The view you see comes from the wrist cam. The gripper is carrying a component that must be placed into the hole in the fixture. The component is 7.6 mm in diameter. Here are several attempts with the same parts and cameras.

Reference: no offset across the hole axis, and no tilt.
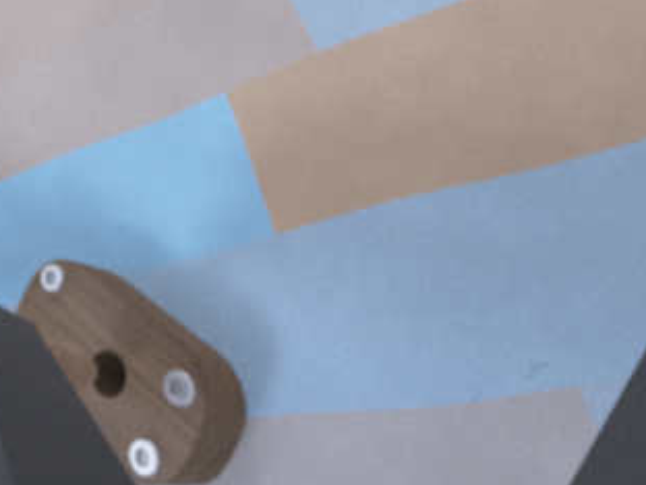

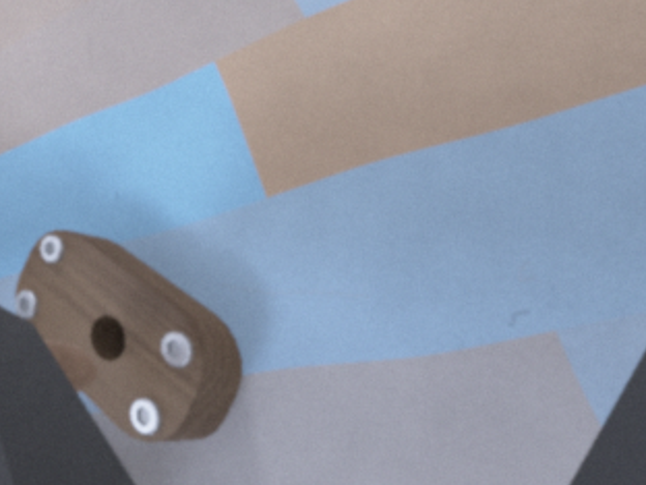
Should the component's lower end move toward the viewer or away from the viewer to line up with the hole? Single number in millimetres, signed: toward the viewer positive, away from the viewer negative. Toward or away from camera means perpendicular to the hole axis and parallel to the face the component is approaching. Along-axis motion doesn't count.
-0.9

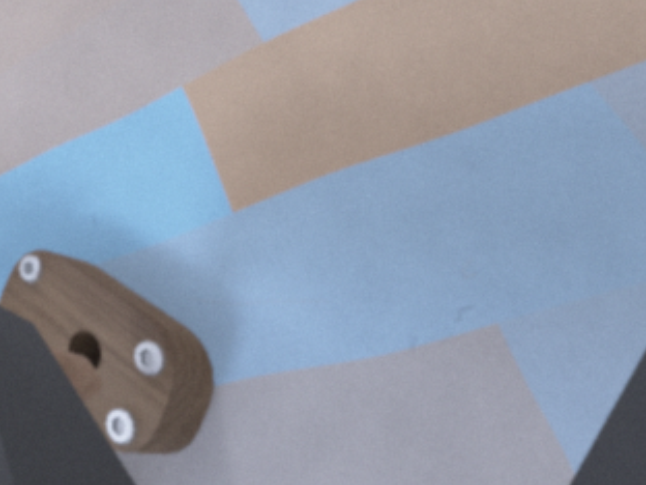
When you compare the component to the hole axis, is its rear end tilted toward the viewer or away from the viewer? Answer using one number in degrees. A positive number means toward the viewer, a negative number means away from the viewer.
-2.8
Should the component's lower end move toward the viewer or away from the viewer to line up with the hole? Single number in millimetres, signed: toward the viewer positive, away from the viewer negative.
-8.8

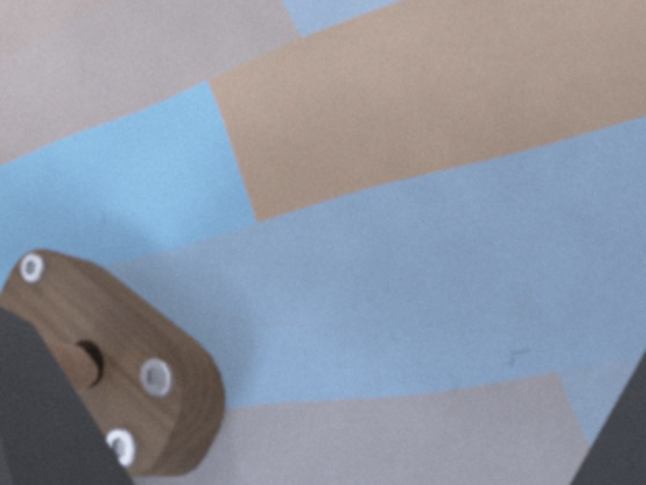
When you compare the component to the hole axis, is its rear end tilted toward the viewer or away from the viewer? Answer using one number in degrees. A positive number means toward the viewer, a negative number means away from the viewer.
0.0
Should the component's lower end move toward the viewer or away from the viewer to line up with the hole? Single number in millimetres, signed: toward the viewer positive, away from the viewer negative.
-0.9

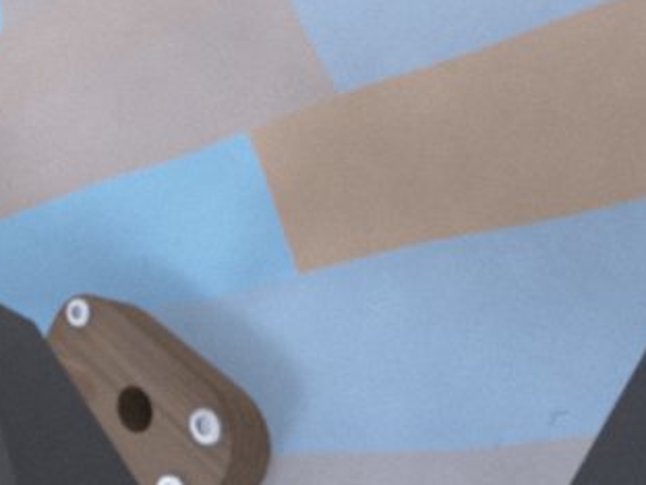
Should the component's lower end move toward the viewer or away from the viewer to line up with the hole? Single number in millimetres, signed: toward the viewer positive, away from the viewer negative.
-1.4

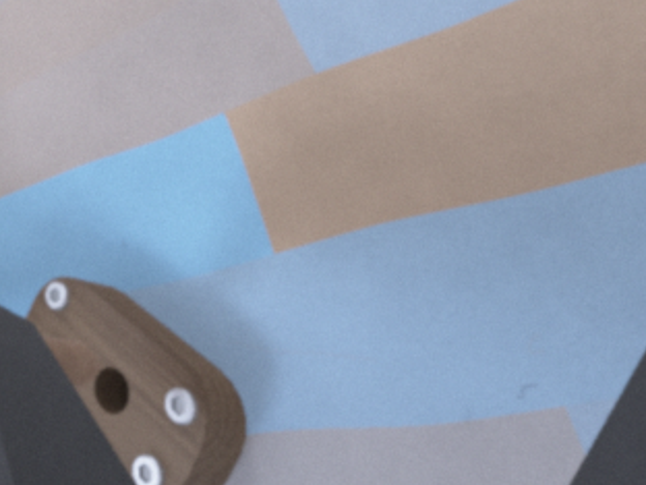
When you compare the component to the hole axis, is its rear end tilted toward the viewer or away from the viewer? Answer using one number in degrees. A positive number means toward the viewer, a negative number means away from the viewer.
-0.8
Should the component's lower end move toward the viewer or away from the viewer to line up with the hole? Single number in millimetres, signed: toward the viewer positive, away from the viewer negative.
-3.7

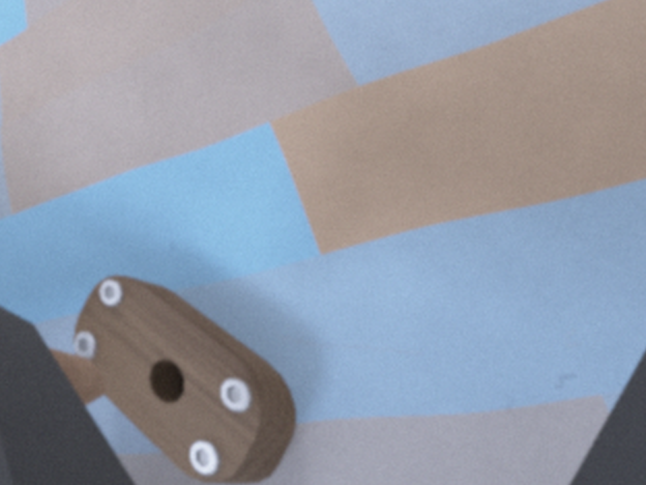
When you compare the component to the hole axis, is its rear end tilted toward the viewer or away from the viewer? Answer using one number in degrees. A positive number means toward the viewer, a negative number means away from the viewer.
-4.4
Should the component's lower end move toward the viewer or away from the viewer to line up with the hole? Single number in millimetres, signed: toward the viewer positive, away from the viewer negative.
-4.1

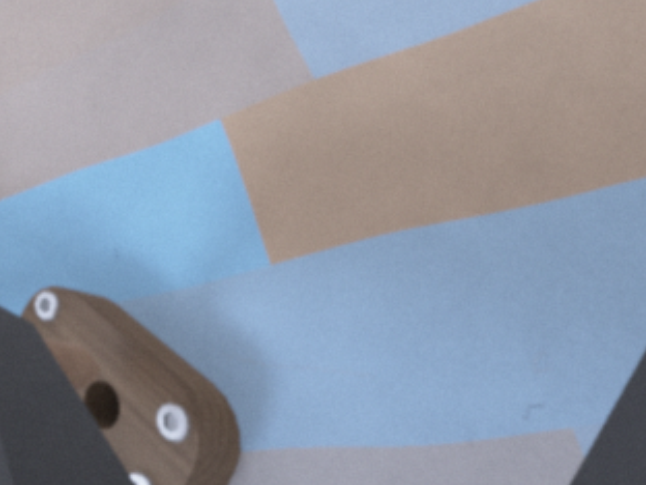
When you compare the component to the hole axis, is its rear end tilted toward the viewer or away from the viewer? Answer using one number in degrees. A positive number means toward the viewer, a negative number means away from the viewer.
-1.0
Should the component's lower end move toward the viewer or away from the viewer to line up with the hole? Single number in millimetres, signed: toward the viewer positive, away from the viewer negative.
-2.4
